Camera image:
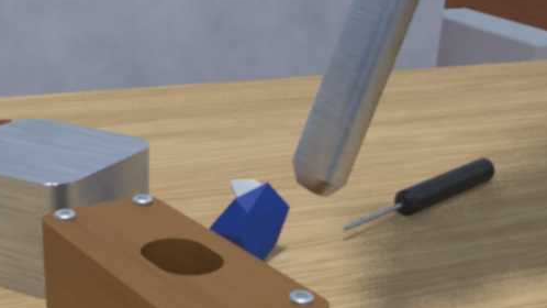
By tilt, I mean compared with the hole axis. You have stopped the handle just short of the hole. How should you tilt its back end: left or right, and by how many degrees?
Left, 16°
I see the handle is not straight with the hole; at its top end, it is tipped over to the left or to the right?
It is tipped to the right.
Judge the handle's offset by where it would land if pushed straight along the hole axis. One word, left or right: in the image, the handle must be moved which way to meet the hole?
left
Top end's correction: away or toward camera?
toward
